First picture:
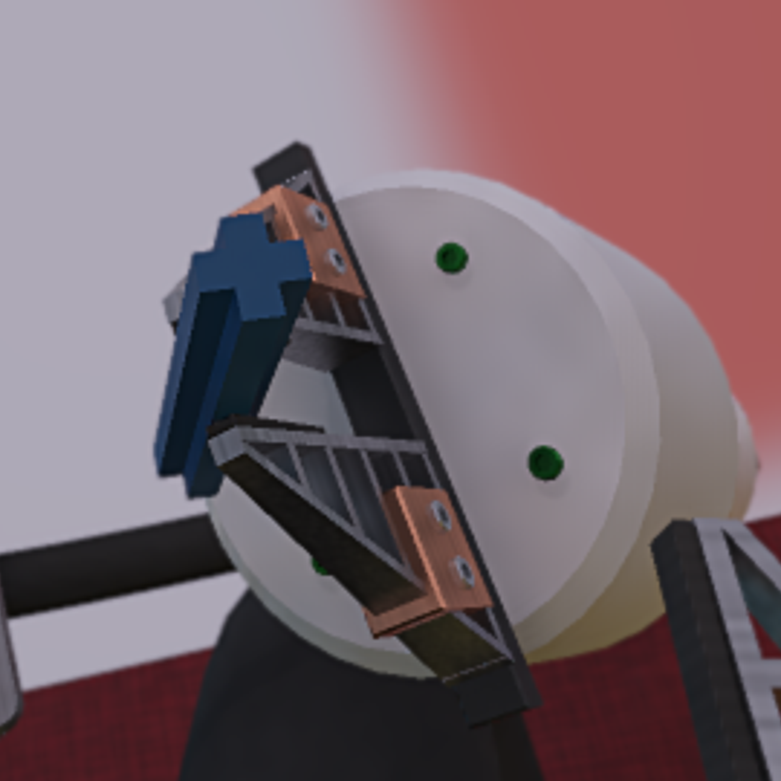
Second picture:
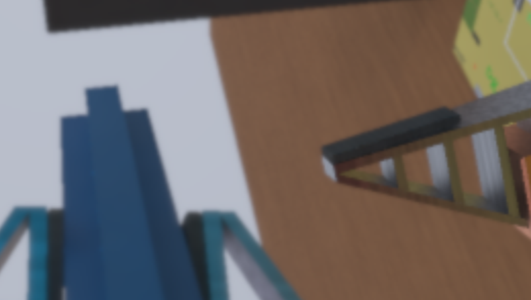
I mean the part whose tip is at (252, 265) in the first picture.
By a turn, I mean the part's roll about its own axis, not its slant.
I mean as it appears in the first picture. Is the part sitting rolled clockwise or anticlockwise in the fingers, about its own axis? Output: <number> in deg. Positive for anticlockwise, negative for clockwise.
-7
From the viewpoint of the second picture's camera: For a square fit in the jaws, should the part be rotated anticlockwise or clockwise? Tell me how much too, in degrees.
Clockwise, 7°
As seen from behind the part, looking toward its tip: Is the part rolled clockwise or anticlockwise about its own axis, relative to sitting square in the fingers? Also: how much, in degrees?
Anticlockwise, 7°
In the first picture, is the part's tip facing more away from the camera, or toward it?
Toward
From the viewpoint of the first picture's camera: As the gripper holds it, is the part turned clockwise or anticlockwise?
Clockwise
